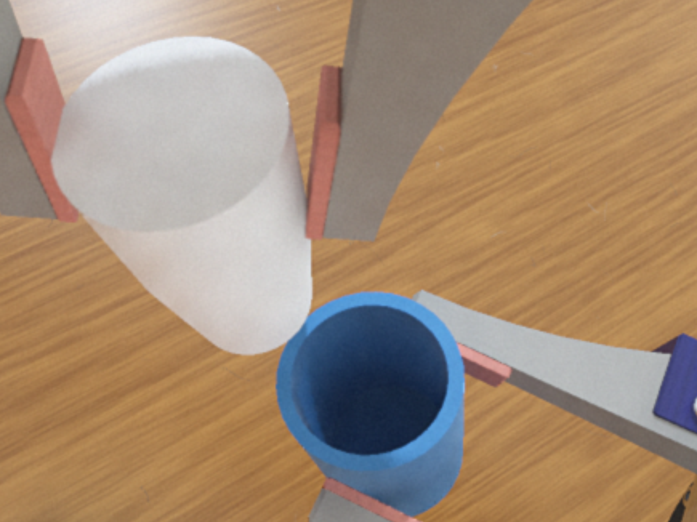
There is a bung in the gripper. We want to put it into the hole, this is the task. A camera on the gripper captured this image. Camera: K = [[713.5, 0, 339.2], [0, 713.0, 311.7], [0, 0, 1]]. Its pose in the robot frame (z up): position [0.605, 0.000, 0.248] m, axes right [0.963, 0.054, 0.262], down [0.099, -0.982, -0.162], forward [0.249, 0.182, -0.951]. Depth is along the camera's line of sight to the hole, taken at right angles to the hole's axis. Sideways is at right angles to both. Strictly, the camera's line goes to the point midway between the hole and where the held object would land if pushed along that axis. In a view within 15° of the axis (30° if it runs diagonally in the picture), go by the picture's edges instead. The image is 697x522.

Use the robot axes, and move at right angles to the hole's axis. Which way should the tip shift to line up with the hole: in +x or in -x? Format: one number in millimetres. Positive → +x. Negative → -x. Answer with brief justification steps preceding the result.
Move right ≈ 11.2 mm, along [0.84, 0.49, 0.26]
Move away from the camera ≈ -17.4 mm, along [-0.37, 0.84, -0.40]
x: 11.2 × 0.84 + -17.4 × -0.37 = 15.8 mm
So: 15.8

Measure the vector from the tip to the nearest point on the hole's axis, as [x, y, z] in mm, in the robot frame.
[15.8, -9.2, 9.8]

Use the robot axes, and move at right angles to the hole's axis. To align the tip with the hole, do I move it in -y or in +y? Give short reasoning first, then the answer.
Move right ≈ 11.2 mm, along [0.84, 0.49, 0.26]
Move away from the camera ≈ -17.4 mm, along [-0.37, 0.84, -0.40]
y: 11.2 × 0.49 + -17.4 × 0.84 = -9.1 mm
So: -y

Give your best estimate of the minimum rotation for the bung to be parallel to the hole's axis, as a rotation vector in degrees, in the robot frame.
[0, -3, 1]

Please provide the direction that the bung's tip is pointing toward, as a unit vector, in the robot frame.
[0.36, -0.24, -0.90]

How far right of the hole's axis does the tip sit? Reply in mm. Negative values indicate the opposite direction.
-11.2

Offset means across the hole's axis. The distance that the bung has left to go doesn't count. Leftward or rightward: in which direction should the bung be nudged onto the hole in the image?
Rightward

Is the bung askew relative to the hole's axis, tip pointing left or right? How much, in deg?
Left, 3 degrees

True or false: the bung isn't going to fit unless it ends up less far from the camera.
True

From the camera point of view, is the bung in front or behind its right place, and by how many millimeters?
Behind, 17.4 mm

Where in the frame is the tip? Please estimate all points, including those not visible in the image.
(252, 299)

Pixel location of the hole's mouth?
(368, 376)

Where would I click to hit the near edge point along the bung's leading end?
(275, 348)

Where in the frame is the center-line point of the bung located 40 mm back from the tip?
(175, 139)

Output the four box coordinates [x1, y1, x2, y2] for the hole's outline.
[290, 304, 448, 455]

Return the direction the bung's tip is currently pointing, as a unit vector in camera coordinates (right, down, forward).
[0.10, 0.42, 0.90]

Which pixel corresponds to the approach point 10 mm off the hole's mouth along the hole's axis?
(360, 353)

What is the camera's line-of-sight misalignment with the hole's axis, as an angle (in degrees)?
21 degrees

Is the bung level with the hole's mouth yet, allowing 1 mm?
No

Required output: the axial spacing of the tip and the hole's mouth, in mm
8.1 mm

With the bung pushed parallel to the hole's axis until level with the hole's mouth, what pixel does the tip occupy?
(265, 320)

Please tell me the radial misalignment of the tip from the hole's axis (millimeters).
20.7 mm

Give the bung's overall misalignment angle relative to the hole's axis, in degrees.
3 degrees
